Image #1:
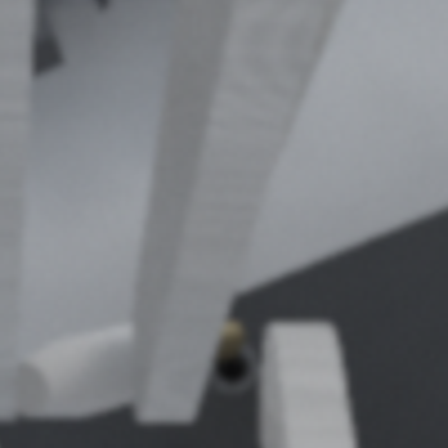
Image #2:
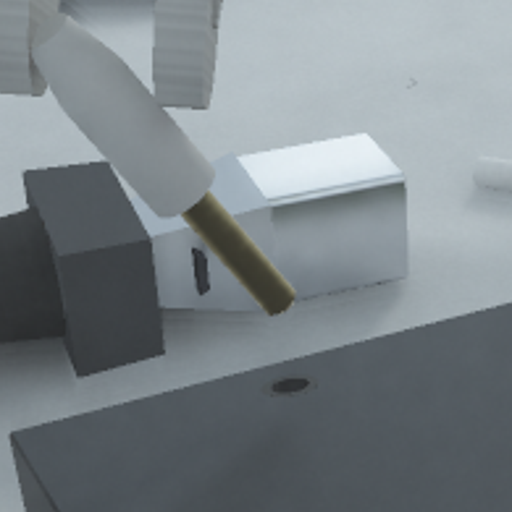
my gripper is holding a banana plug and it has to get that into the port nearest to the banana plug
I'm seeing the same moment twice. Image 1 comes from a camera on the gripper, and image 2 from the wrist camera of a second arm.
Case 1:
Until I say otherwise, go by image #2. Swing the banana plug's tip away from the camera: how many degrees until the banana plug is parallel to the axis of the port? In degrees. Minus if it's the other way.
-17
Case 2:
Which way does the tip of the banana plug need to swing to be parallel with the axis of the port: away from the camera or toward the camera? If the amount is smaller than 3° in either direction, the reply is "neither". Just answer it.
Toward
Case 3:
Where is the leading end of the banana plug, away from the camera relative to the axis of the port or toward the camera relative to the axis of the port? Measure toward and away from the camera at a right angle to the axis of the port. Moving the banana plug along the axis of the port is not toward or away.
Away
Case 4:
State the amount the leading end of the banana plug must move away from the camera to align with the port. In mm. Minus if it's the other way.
-1
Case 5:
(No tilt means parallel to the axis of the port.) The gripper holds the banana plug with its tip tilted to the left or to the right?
The tip is tilted to the right.
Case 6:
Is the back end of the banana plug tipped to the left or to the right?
left
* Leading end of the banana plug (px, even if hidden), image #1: [231, 338]
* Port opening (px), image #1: [231, 367]
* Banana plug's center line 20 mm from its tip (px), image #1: [139, 360]
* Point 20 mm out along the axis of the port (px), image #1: [222, 329]
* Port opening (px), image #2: [290, 385]
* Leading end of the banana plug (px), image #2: [283, 305]
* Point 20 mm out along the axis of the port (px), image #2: [264, 211]
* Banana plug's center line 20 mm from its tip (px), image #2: [173, 177]
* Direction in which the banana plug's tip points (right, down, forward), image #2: [0.54, 0.63, 0.55]
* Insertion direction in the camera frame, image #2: [0.13, 0.93, 0.35]
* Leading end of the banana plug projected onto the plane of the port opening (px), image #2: [294, 380]
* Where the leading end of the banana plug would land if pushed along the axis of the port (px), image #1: [235, 354]
